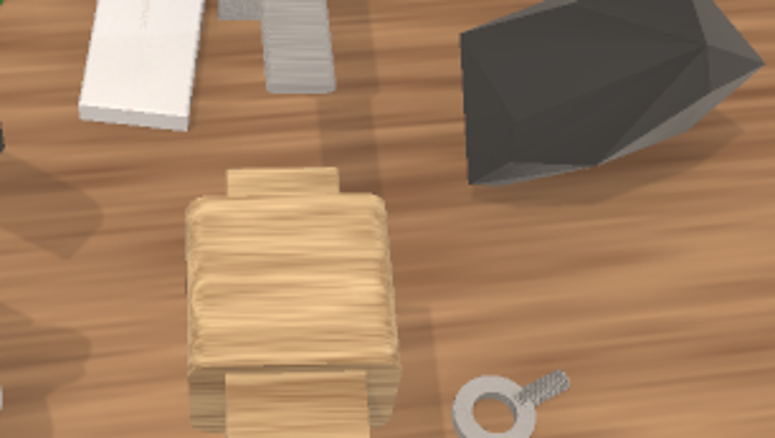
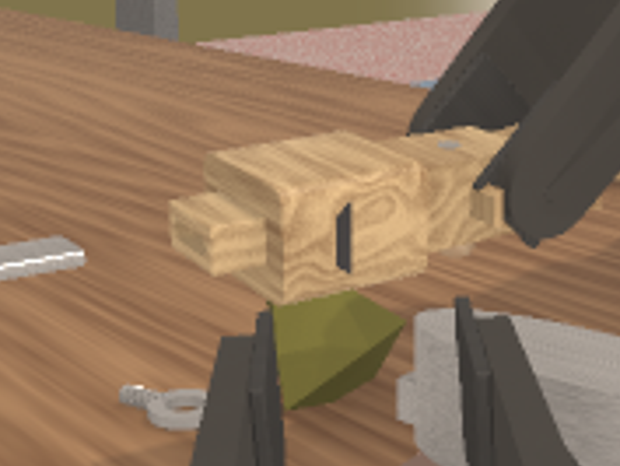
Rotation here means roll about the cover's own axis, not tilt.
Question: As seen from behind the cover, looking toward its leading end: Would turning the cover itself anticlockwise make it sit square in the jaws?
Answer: yes
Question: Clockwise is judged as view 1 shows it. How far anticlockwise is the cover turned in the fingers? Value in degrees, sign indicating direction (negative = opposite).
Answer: -4.3
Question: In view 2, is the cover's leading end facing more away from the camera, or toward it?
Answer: toward
